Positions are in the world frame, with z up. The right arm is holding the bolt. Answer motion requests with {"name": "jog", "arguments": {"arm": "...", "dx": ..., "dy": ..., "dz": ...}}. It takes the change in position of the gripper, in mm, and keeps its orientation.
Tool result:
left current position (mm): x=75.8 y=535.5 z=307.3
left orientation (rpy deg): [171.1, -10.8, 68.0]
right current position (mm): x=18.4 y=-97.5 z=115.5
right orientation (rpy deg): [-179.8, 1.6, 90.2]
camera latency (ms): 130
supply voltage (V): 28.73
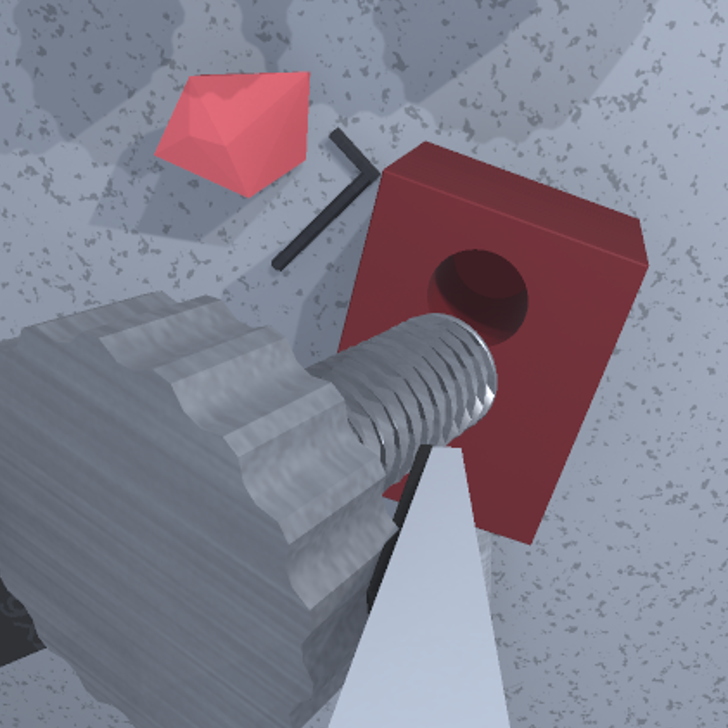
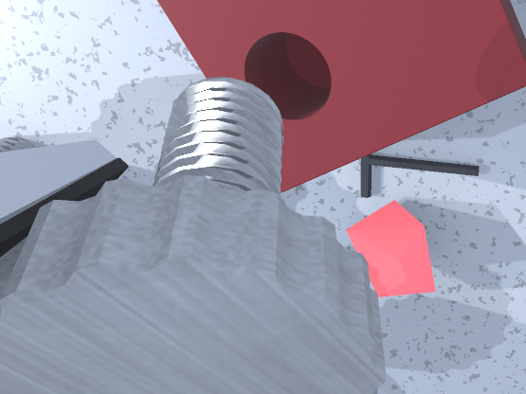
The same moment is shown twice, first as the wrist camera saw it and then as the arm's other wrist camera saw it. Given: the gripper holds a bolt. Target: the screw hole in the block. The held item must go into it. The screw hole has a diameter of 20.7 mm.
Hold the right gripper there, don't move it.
{"name": "jog", "arguments": {"arm": "right", "dx": 0.0, "dy": 0.0, "dz": 0.0}}

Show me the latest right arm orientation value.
[-179.8, 1.6, 90.2]
